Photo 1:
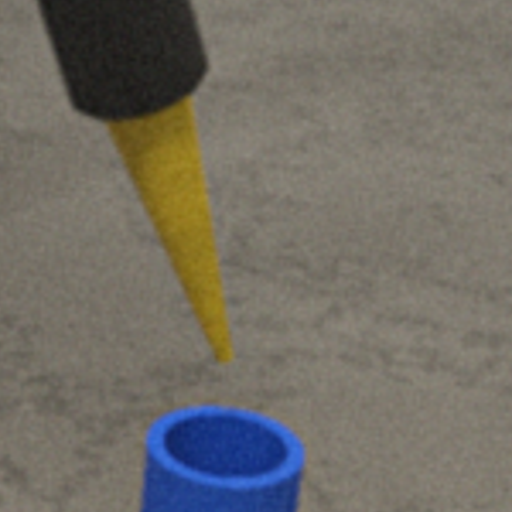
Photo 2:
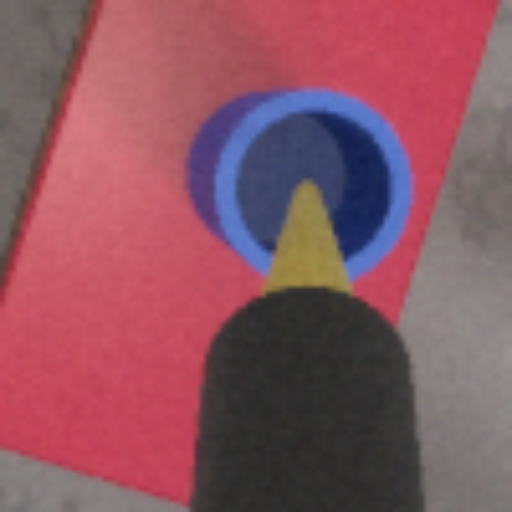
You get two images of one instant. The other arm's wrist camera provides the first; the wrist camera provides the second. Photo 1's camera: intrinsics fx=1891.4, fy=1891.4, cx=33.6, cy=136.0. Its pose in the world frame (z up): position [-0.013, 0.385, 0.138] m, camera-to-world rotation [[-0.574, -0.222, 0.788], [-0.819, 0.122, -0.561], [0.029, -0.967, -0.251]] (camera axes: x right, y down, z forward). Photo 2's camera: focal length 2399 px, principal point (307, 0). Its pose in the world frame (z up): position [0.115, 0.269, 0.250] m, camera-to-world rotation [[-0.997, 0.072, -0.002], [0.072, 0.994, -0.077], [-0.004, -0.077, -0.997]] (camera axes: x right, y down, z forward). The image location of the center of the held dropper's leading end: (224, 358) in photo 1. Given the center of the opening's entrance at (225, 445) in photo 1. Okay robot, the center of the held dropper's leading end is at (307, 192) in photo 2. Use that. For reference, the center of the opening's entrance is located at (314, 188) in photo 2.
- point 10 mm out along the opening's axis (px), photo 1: (234, 354)
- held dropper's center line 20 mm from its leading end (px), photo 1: (170, 183)
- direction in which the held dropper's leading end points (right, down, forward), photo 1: [0.29, 0.86, 0.42]
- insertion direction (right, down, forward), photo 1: [-0.05, 0.93, 0.36]
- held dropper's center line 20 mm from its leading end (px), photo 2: (307, 307)
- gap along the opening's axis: 0.009 m
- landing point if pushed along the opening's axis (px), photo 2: (294, 188)
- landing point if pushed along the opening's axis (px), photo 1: (216, 438)
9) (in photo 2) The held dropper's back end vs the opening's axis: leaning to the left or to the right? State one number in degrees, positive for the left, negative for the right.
5.8
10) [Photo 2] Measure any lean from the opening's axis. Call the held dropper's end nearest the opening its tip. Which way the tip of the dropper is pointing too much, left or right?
It points too much to the right.
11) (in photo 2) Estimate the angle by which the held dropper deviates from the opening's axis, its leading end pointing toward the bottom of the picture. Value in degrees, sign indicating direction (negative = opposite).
-20.0
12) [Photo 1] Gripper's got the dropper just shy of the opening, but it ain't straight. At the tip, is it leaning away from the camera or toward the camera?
Away
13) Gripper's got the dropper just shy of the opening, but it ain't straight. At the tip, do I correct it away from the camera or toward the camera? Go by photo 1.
Toward
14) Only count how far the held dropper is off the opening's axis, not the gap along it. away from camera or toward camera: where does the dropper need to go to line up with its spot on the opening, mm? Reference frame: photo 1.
toward camera, 1 mm
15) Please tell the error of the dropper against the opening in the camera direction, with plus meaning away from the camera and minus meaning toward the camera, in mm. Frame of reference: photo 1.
+1 mm
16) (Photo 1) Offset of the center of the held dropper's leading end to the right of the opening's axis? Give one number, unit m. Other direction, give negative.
-0.001
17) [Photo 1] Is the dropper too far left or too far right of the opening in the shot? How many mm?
Left, 1 mm
